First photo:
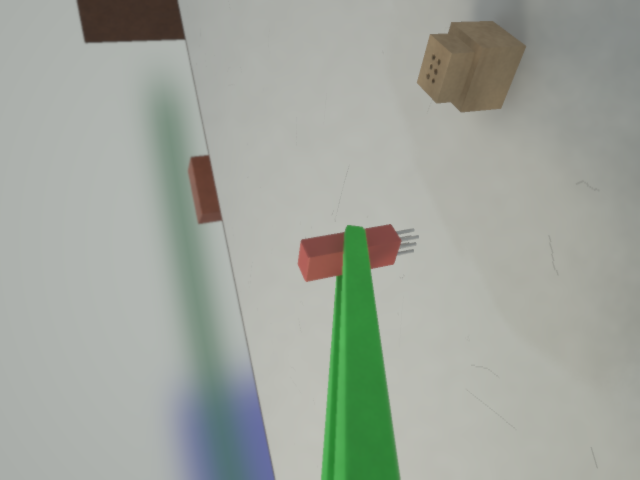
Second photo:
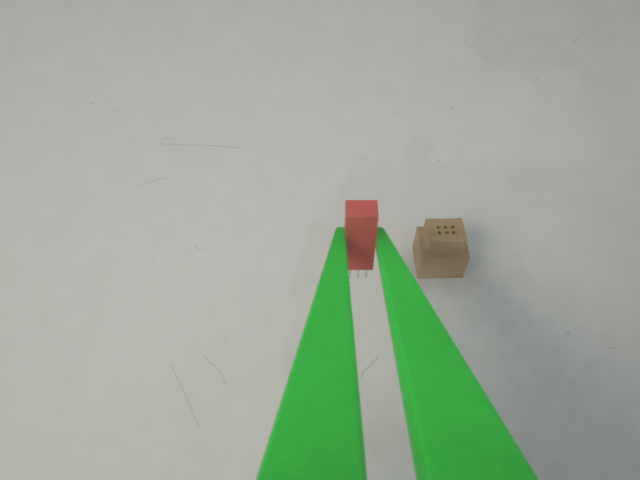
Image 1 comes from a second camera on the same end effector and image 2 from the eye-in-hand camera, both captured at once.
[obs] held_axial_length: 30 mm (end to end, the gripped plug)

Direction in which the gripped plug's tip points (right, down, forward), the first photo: [0.93, -0.16, 0.32]
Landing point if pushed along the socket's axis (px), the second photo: (355,290)
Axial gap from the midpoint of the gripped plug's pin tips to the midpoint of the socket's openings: 9.7 mm
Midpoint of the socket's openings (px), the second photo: (446,229)
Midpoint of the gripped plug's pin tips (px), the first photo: (413,240)
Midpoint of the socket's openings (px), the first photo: (433,69)
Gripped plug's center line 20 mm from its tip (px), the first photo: (341,253)
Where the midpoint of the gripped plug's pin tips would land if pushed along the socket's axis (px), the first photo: (445,234)
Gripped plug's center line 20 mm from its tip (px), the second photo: (360,231)

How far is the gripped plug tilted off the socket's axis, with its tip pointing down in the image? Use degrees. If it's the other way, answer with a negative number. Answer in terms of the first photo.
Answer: 0

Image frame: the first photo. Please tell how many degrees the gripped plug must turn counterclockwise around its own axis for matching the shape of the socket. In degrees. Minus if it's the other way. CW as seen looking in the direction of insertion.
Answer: 1
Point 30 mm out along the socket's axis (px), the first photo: (322,75)
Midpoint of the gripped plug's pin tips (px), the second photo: (357,273)
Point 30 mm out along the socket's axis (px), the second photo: (464,167)

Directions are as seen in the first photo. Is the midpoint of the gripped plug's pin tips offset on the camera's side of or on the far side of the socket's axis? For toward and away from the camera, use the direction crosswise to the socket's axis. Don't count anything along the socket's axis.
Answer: Far side
